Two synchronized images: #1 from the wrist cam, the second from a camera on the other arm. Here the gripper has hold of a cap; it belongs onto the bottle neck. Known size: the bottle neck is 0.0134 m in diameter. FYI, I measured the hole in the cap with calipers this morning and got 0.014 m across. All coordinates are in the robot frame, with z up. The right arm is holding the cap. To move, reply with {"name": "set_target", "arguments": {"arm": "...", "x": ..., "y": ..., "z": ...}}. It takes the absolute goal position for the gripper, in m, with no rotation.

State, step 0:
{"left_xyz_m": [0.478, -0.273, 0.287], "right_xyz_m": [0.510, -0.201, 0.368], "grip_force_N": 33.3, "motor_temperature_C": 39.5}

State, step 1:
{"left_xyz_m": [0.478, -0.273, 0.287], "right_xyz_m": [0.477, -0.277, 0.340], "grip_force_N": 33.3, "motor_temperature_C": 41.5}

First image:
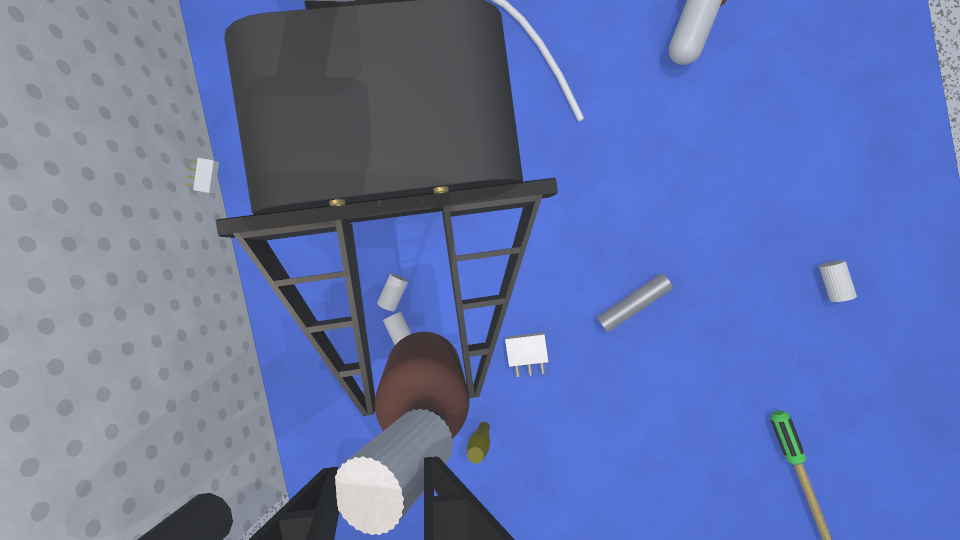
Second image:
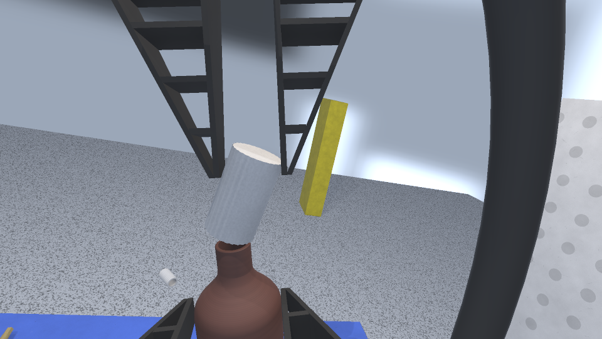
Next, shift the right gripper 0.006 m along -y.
{"name": "set_target", "arguments": {"arm": "right", "x": 0.477, "y": -0.283, "z": 0.340}}
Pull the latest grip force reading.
33.3 N
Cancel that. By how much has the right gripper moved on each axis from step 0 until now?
[-0.033, -0.076, -0.028]
